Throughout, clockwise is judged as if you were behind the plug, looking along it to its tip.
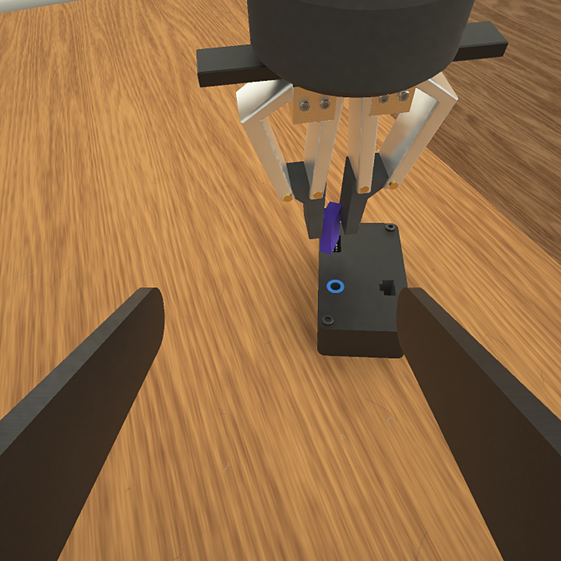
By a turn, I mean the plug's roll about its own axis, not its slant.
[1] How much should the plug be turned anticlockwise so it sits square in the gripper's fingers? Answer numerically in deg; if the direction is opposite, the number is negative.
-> 31
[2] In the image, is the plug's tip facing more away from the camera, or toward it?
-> Away
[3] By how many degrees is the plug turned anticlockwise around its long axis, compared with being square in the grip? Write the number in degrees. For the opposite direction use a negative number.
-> -31
